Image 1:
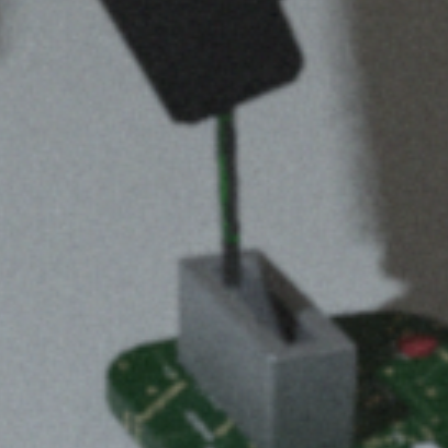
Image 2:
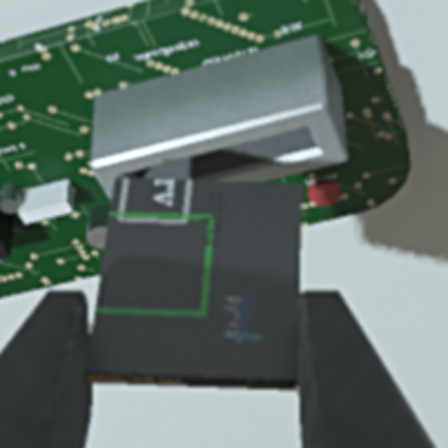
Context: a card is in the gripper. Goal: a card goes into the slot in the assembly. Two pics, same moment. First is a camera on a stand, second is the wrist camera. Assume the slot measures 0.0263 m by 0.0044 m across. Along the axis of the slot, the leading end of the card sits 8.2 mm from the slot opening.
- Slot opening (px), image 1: (265, 300)
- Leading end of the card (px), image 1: (229, 243)
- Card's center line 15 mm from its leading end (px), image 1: (225, 132)
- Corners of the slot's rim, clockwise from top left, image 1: (211, 263), (244, 259), (321, 338), (287, 343)
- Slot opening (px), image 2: (219, 164)
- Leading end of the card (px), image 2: (208, 185)
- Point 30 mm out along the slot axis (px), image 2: (222, 341)
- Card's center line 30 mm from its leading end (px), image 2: (192, 369)
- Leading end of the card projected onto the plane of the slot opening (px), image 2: (208, 140)
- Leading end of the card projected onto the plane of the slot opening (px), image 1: (229, 305)

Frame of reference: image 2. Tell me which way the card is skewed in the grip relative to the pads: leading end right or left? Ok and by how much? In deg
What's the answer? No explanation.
Right, 2.6 degrees

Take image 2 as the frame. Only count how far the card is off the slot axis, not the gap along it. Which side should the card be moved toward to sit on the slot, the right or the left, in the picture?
right

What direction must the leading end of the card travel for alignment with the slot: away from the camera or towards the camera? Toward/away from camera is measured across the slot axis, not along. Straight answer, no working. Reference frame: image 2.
Away

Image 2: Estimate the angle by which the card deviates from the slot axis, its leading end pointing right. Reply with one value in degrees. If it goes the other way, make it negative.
+3.9

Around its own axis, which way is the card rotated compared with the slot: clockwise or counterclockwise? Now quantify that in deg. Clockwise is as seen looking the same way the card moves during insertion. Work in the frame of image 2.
Clockwise, 18.6 degrees

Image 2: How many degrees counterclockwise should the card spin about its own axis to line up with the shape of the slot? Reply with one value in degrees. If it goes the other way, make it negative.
+18.6

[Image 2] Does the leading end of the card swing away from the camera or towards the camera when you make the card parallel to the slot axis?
Towards

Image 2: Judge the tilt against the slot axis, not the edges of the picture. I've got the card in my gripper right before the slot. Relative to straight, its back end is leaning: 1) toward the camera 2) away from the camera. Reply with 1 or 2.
1

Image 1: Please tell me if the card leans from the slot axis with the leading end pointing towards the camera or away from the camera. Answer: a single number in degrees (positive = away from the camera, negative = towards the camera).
+4.0

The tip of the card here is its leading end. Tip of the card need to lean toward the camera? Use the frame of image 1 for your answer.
Yes
